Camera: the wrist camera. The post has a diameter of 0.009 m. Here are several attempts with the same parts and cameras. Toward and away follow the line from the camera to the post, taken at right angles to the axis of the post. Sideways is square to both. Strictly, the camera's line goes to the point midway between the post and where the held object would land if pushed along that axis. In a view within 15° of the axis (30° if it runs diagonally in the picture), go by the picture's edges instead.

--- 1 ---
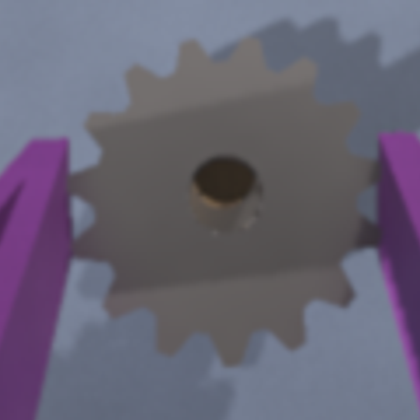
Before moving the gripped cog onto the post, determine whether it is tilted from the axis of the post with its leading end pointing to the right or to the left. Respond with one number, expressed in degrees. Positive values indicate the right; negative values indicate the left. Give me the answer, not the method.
0
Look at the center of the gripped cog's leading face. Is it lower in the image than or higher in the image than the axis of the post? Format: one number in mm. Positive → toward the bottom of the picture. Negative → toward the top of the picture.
4
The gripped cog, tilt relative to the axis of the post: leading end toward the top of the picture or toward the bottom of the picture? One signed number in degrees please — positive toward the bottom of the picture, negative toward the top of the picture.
0
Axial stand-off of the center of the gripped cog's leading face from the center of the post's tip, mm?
Can't tell exactly from nearly end-on: probably 0 to 16 mm. A side view would help.

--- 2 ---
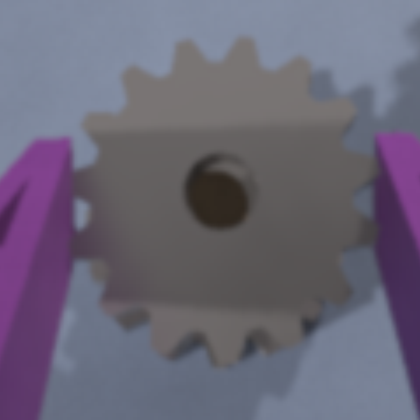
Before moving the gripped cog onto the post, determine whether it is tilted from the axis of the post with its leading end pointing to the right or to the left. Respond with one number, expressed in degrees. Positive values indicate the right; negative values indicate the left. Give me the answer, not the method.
4
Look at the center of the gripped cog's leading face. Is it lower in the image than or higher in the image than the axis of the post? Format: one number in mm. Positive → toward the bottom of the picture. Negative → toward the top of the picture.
0
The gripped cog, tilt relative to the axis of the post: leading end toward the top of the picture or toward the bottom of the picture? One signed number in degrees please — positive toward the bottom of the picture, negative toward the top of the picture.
-4
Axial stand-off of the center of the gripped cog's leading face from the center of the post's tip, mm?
Can't tell exactly from nearly end-on: probably 0 to 13 mm. A side view would help.

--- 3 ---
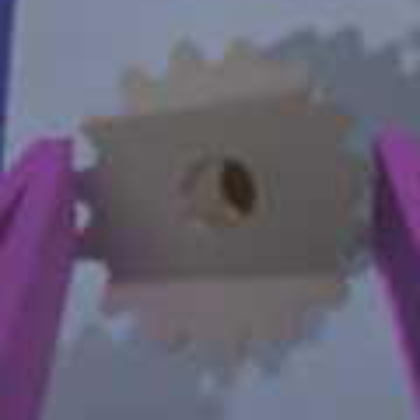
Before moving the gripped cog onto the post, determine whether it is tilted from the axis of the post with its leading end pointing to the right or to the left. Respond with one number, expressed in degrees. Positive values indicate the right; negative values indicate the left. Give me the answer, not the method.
7
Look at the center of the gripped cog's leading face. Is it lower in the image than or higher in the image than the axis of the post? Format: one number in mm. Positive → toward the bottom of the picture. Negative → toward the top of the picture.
2
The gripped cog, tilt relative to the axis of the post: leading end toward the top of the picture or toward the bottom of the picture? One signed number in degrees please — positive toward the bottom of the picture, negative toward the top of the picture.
0
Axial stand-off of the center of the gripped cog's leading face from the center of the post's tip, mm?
Can't tell exactly from nearly end-on: probably 1 to 16 mm. A side view would help.

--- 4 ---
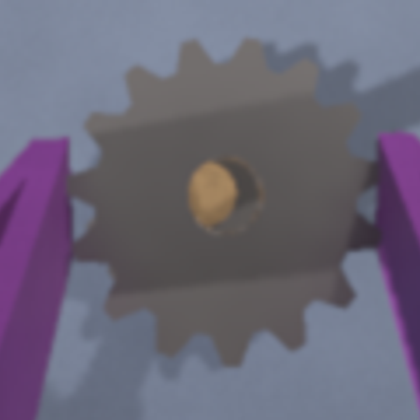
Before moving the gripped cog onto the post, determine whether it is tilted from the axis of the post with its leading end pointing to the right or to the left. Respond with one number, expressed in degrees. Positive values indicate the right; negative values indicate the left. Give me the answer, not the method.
0
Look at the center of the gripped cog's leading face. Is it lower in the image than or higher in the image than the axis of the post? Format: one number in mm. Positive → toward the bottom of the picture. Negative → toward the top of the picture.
0
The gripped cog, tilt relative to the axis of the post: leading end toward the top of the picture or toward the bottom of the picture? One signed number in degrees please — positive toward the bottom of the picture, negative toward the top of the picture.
0
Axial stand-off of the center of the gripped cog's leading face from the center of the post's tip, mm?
Can't tell exactly from nearly end-on: probably 11 to 28 mm. A side view would help.

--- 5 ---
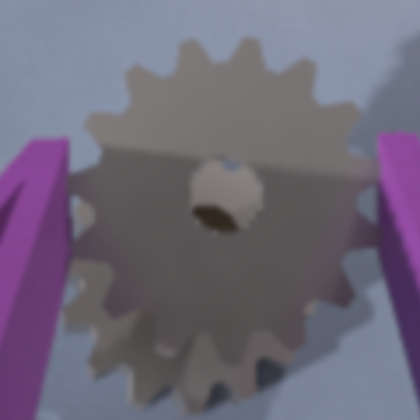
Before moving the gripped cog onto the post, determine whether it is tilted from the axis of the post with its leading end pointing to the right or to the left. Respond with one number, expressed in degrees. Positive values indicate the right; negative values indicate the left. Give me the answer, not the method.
0
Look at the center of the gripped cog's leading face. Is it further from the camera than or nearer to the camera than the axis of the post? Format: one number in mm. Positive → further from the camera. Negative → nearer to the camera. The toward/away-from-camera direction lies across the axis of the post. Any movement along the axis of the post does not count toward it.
4
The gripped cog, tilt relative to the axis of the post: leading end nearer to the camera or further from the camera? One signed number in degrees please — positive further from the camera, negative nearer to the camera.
16
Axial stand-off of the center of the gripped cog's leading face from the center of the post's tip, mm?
Can't tell exactly from nearly end-on: probably 1 to 17 mm. A side view would help.

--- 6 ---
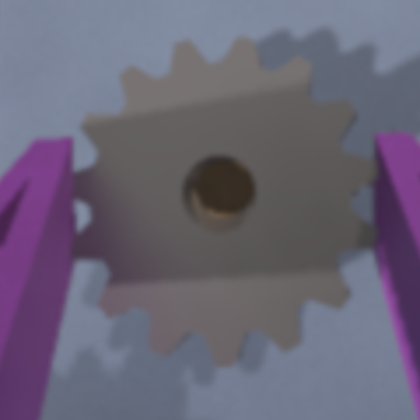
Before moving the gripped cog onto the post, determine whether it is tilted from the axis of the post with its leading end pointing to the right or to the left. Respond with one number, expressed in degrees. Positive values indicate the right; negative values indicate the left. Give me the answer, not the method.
7
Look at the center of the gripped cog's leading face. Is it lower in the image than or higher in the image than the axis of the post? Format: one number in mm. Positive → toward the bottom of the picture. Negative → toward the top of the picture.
2
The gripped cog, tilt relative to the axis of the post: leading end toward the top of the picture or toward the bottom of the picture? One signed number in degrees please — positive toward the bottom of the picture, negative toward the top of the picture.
0
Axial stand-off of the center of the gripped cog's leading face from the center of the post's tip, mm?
Can't tell exactly from nearly end-on: probably 4 to 20 mm. A side view would help.

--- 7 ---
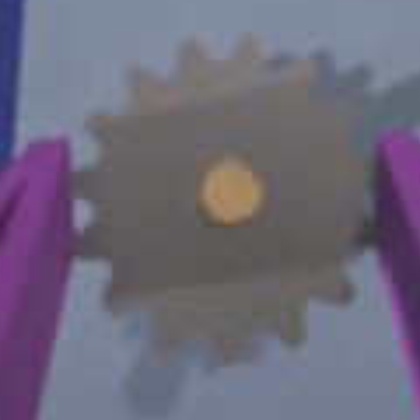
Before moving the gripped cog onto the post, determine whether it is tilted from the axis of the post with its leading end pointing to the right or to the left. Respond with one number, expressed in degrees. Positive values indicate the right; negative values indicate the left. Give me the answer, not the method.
1
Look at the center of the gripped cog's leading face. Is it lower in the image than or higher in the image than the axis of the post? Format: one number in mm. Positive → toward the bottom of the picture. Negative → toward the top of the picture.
2
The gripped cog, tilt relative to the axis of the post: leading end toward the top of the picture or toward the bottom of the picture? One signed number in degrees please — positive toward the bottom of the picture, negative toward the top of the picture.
4
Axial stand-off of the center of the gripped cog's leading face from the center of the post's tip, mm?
Can't tell exactly from nearly end-on: probably 22 to 39 mm. A side view would help.
